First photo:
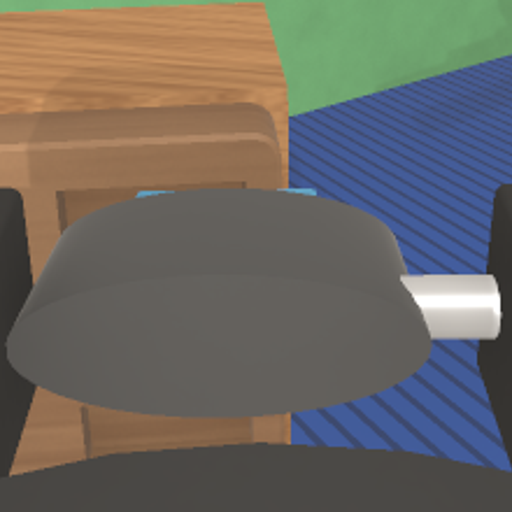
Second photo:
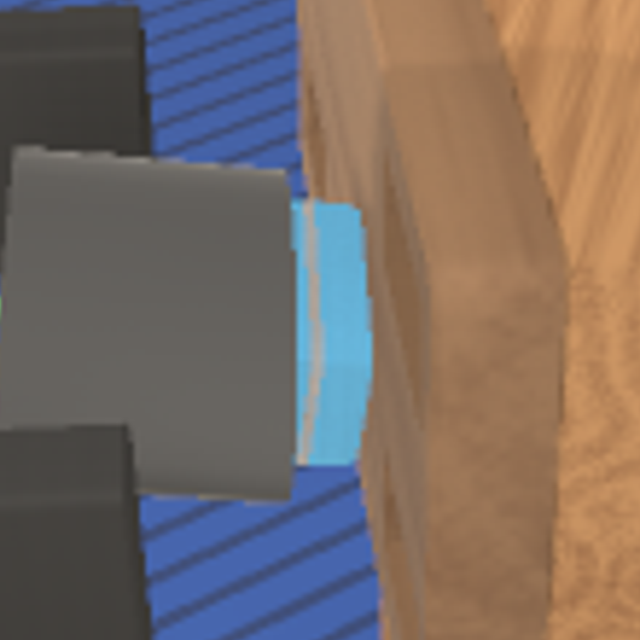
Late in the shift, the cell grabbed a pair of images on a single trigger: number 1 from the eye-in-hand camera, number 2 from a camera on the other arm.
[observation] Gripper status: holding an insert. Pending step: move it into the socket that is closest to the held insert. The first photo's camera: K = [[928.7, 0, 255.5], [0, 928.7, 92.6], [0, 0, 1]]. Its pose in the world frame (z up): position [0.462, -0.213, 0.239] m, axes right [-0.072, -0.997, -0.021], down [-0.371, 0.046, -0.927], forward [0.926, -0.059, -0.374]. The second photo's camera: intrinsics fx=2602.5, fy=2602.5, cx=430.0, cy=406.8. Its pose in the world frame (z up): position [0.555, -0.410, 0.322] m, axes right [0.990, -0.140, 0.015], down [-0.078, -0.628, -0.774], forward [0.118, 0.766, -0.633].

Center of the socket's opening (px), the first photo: [154, 230]
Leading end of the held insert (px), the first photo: [228, 227]
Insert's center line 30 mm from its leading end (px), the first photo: [219, 332]
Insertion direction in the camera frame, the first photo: [-0.07, -0.37, 0.93]
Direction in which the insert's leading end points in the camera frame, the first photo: [0.00, -0.25, 0.97]
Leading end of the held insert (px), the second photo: [359, 333]
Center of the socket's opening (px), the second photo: [402, 286]
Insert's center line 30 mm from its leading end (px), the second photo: [38, 309]
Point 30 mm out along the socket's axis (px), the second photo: [96, 309]
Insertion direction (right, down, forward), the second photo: [0.99, -0.08, 0.12]
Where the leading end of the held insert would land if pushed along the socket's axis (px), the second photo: [418, 328]
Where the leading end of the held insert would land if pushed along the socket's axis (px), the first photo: [226, 208]
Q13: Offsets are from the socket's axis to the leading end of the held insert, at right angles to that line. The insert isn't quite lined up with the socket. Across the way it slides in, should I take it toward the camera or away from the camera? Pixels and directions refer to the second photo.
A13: away
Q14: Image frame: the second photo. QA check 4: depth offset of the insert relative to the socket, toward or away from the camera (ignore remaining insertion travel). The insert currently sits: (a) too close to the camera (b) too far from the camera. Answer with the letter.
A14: a
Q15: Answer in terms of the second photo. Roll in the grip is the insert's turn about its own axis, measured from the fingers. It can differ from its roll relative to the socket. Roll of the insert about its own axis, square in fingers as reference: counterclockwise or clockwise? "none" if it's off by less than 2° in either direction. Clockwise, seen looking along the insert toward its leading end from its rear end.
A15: none
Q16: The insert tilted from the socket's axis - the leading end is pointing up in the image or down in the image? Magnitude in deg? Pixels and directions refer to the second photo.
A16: Down, 8°
